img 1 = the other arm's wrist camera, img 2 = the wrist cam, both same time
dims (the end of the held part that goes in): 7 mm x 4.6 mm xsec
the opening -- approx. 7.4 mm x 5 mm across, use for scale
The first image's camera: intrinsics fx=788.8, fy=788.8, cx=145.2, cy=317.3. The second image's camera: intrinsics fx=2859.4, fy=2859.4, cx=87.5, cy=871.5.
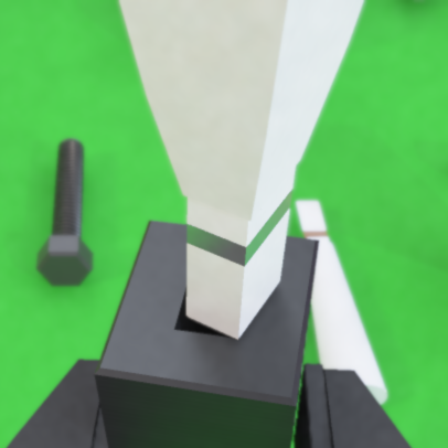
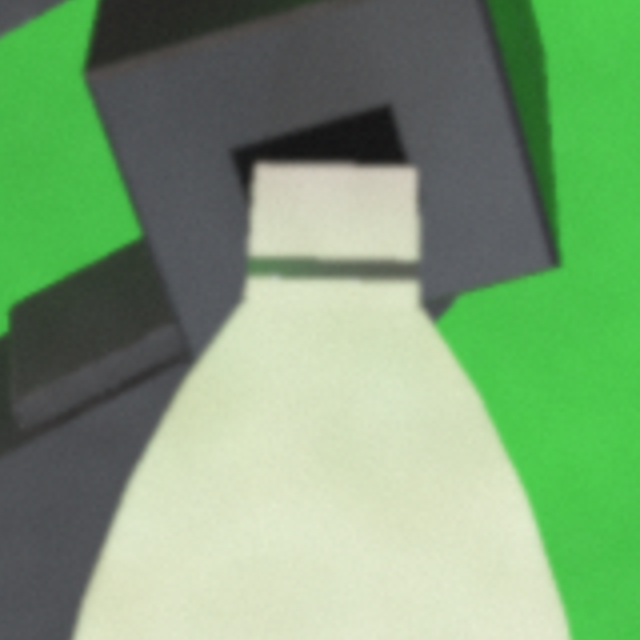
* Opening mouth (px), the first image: [214, 299]
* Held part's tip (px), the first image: [233, 300]
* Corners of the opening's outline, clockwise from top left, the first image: [192, 263], [252, 270], [237, 338], [173, 329]
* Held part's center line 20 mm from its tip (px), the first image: [250, 79]
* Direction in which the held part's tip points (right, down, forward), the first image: [0.03, 0.65, 0.76]
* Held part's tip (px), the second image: [334, 211]
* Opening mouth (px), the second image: [325, 176]
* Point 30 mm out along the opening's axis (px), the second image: [303, 554]
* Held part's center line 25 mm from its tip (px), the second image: [323, 536]
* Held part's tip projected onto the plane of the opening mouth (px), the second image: [334, 208]
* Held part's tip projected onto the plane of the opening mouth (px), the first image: [233, 302]
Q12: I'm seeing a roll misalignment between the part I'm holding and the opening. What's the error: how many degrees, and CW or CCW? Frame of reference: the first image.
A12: 18.9° CW
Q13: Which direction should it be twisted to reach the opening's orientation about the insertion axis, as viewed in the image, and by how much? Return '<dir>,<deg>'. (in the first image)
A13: counterclockwise,18.9
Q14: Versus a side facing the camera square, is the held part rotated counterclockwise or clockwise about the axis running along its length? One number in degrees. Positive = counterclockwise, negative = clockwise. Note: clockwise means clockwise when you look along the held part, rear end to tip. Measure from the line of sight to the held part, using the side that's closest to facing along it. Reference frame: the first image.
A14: -25.4
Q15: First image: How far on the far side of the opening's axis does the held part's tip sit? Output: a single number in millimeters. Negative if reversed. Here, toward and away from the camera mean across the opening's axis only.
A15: 0
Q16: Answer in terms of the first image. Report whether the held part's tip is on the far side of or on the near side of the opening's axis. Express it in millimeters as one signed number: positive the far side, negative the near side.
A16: 0
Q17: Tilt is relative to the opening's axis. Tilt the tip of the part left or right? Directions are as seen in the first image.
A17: Right
